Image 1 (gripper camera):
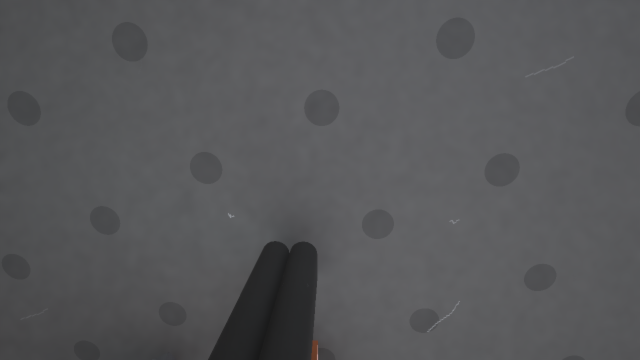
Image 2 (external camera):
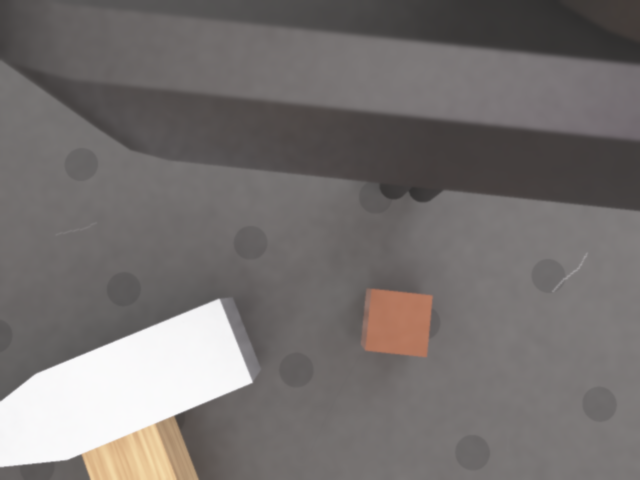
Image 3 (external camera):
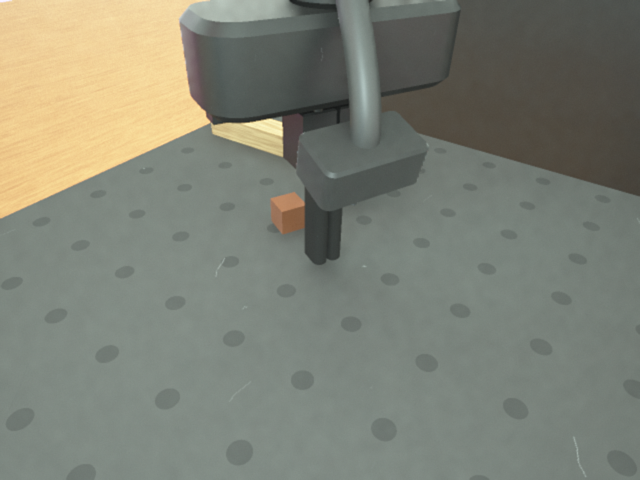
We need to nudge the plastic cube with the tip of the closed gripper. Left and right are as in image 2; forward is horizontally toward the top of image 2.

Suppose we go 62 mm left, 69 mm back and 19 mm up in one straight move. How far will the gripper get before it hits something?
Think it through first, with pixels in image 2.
Path of the gripper's tip: (408, 173) to (230, 371)
Height above the table: 8 mm to 27 mm
After 75 mm, a finger hits the hammer at (238, 349).
Answer: About 75 mm
